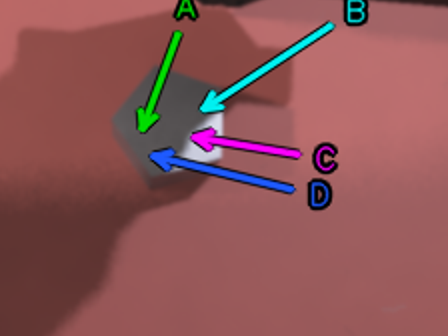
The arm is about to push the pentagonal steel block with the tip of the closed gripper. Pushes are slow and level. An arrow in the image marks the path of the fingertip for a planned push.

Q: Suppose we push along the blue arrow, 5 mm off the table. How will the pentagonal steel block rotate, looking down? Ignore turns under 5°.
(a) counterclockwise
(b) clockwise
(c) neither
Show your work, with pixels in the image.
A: The push goes from [291, 189] to [154, 156].
In the image, it goes mostly left.
The center of mass is at [170, 129]. Projected to the push's height, it's at [169, 134].
The push's line passes below the center of mass.
Pushing left, below the center of mass, turns it clockwise.
Answer: b
